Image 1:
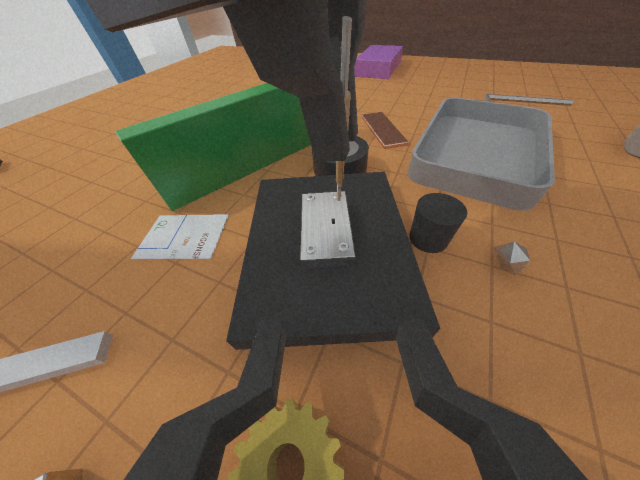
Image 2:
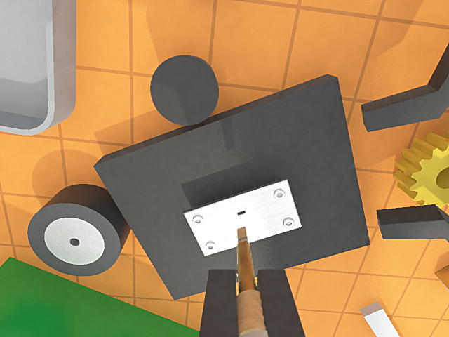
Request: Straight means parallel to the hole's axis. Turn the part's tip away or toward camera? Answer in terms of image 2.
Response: toward
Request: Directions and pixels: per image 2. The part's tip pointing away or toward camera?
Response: away
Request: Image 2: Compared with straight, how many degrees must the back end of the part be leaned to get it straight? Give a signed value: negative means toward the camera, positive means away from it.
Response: +2°
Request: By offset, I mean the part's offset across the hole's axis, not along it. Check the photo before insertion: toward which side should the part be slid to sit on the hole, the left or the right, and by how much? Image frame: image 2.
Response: The right, 0.7 mm
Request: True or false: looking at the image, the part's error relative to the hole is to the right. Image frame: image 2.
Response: False
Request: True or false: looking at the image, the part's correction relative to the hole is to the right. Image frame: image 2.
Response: True
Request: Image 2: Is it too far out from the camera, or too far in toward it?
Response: Too far in toward the camera, 2.9 mm.
